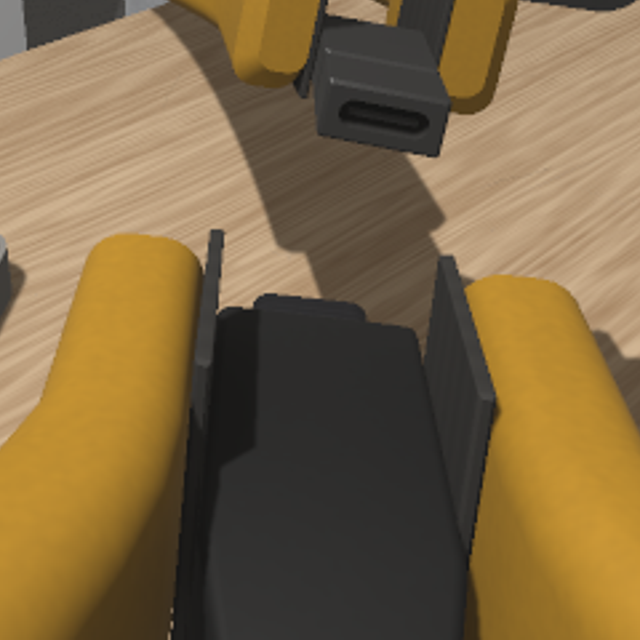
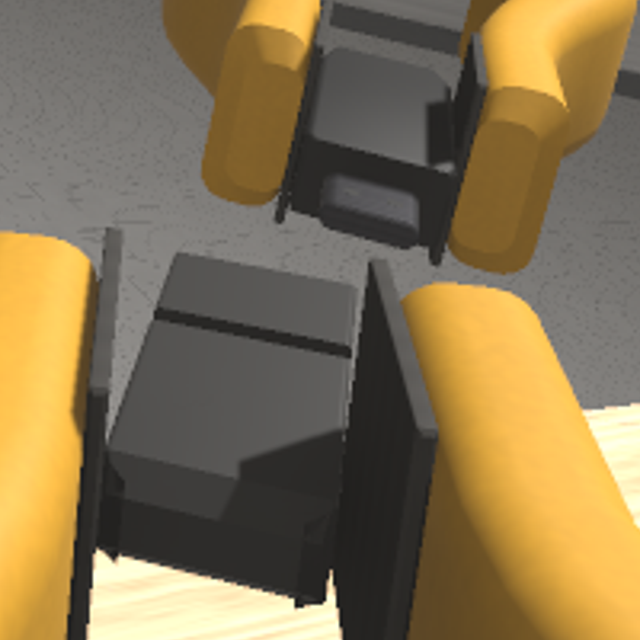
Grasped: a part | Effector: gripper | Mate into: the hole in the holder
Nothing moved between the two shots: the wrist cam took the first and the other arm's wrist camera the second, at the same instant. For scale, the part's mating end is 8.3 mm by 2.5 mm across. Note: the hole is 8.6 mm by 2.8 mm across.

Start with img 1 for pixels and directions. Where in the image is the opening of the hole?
(384, 119)

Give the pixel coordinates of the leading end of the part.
(309, 311)

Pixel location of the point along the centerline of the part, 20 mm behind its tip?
(318, 490)

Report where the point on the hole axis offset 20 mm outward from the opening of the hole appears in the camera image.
(406, 211)

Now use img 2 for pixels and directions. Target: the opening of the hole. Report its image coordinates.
(260, 306)

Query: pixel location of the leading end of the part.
(368, 227)

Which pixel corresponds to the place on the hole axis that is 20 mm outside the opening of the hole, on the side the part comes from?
(287, 184)

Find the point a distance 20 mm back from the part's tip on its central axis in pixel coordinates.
(375, 138)

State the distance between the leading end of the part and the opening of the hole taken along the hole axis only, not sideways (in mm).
27.7 mm

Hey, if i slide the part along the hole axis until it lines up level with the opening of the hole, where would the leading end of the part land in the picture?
(354, 409)

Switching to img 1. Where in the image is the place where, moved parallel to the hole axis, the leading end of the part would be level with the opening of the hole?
(301, 163)

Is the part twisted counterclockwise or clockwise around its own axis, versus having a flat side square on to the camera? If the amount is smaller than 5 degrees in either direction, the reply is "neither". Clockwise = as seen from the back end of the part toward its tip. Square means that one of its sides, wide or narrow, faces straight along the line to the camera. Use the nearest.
Clockwise

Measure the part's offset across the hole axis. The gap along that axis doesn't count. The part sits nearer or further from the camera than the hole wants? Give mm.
Further, 3.4 mm.

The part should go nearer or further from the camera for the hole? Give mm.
Nearer, 3.4 mm.

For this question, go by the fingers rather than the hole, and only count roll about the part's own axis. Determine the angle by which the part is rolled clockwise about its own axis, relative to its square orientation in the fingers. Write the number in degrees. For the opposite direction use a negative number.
0

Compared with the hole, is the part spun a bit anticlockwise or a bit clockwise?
anticlockwise

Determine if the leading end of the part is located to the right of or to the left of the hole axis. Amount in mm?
Left, 8.3 mm

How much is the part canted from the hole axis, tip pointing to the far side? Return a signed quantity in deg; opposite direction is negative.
0
